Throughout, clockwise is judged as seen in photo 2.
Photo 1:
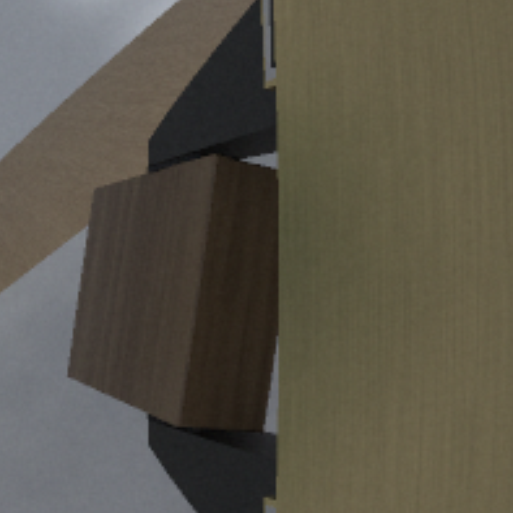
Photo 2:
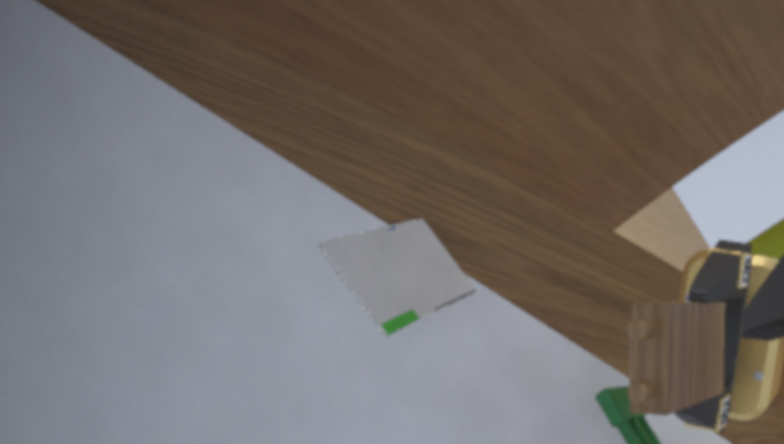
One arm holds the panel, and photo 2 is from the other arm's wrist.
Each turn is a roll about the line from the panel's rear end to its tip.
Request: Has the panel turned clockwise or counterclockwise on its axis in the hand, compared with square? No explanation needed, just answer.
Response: counterclockwise
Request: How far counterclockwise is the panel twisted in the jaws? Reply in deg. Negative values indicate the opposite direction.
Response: 8
